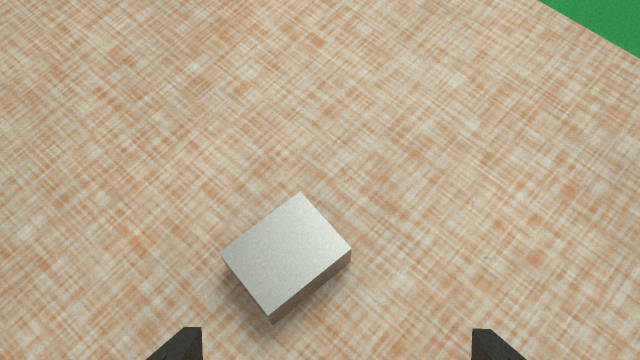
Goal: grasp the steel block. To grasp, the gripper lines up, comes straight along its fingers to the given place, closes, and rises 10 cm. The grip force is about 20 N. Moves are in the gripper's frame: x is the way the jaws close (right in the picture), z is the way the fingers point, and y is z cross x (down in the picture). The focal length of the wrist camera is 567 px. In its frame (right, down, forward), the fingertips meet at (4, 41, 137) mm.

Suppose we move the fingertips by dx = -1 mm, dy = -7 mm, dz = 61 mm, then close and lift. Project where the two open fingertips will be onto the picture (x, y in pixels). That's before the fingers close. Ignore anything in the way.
(239, 248) and (427, 248)

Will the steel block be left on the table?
Yes
